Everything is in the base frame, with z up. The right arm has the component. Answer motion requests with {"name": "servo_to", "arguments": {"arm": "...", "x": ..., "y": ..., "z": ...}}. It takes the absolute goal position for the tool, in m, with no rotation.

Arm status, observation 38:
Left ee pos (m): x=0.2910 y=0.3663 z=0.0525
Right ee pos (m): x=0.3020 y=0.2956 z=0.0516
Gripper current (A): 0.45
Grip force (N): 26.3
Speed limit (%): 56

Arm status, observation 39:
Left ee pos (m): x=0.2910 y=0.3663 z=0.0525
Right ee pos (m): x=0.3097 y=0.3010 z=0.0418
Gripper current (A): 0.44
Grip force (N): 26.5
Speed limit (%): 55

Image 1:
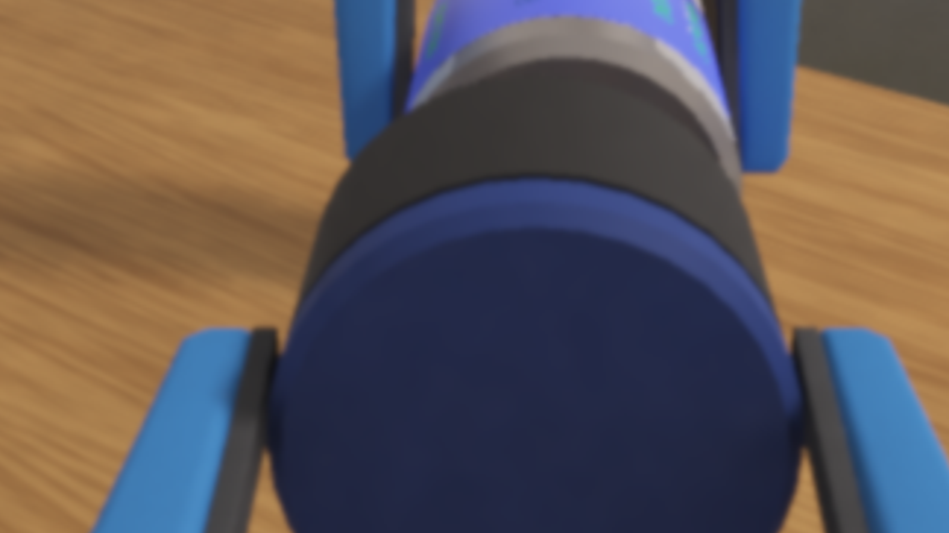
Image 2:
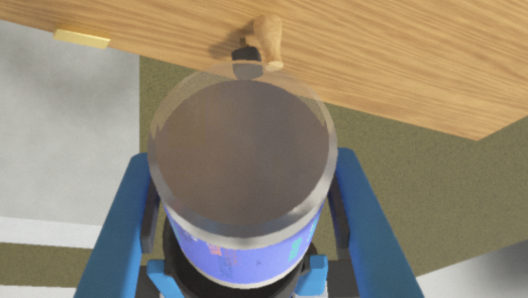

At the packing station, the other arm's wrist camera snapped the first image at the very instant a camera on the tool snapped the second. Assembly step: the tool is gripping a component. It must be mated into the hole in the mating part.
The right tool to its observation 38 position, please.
{"name": "servo_to", "arguments": {"arm": "right", "x": 0.3020, "y": 0.2956, "z": 0.0516}}
